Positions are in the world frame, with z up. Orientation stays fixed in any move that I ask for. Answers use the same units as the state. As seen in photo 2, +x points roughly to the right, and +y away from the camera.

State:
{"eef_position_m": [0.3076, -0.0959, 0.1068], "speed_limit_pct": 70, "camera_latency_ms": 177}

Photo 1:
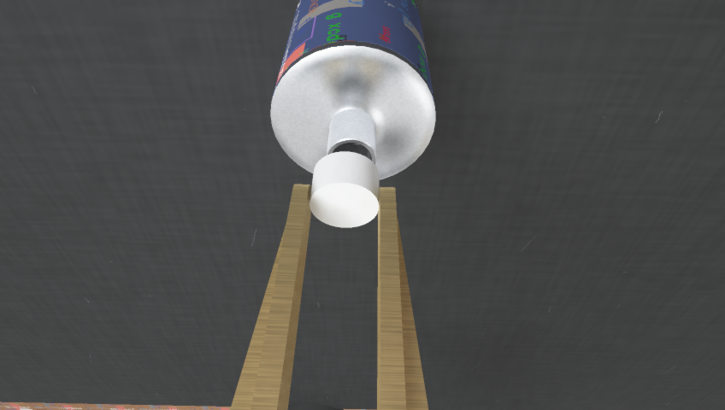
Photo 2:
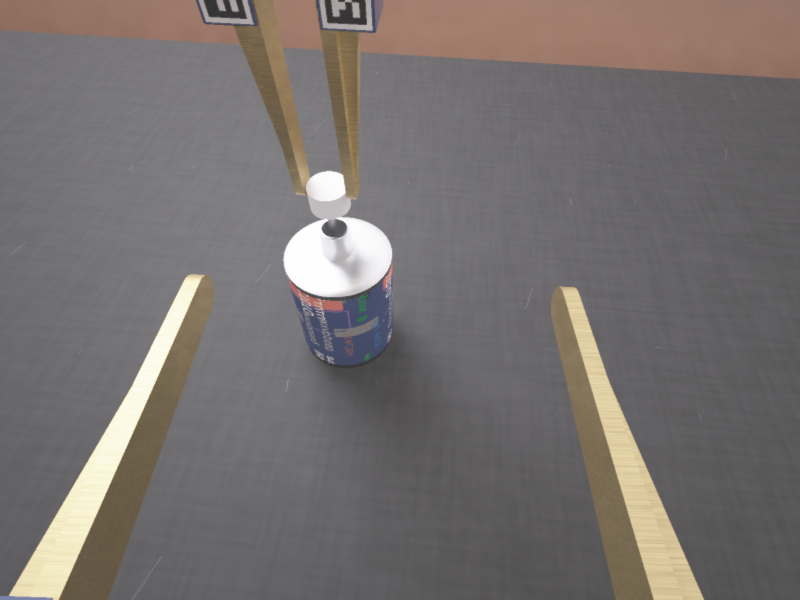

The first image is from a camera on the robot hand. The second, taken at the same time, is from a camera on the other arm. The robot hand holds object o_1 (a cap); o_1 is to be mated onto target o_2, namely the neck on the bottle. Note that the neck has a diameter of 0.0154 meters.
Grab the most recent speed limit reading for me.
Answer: 70%

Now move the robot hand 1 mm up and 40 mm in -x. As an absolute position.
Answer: [0.2676, -0.0959, 0.1078]

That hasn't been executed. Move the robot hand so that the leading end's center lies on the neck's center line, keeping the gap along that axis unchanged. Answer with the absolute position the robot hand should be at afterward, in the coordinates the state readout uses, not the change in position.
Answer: [0.3081, -0.0993, 0.1068]
